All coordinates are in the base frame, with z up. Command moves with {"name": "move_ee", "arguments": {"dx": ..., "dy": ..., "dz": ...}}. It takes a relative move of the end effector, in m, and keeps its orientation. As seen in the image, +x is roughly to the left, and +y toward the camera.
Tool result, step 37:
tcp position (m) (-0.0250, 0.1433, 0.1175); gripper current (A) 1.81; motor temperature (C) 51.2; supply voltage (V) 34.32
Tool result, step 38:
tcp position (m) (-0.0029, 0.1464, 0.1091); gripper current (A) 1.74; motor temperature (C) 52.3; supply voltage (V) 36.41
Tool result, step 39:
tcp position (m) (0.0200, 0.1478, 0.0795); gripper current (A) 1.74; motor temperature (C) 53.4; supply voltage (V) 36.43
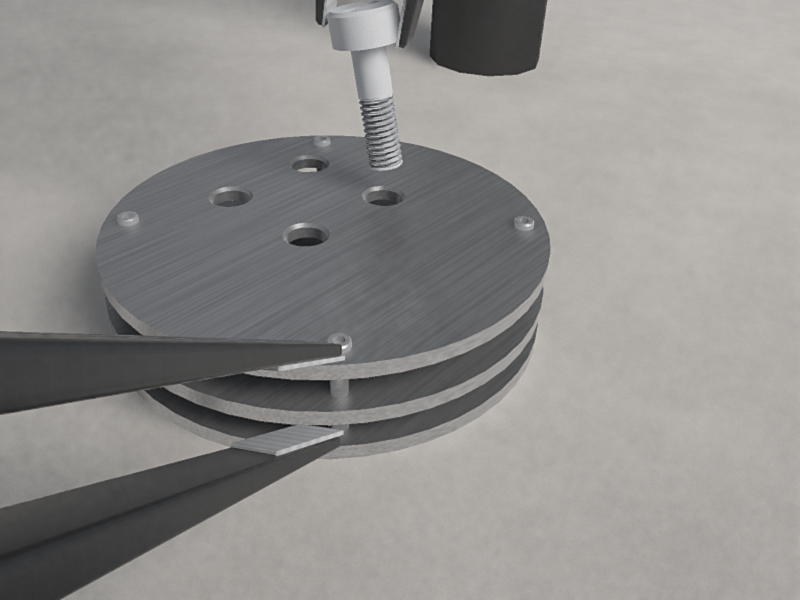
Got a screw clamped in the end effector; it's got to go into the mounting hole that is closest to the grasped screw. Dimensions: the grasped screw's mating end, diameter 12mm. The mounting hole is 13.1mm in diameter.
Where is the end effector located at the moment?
(0.0200, 0.1478, 0.0795)
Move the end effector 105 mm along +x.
{"name": "move_ee", "arguments": {"dx": 0.1050, "dy": 0.0000, "dz": 0.0000}}
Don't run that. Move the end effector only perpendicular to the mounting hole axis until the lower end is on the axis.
{"name": "move_ee", "arguments": {"dx": 0.0005, "dy": 0.0022, "dz": 0.0000}}
